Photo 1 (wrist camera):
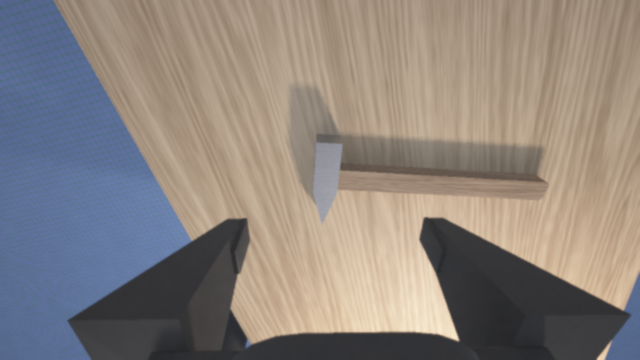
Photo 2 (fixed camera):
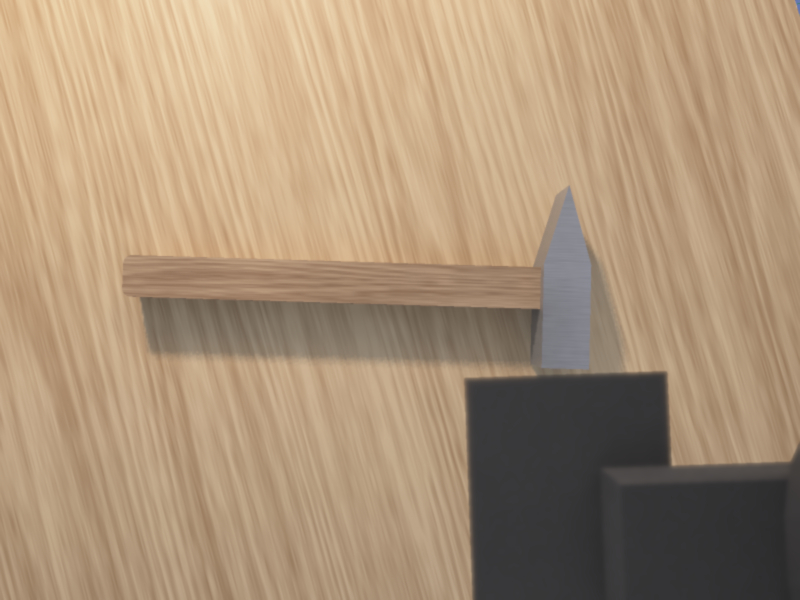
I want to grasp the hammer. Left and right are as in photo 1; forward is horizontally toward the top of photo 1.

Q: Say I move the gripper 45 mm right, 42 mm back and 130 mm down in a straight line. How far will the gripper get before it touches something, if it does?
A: About 135 mm
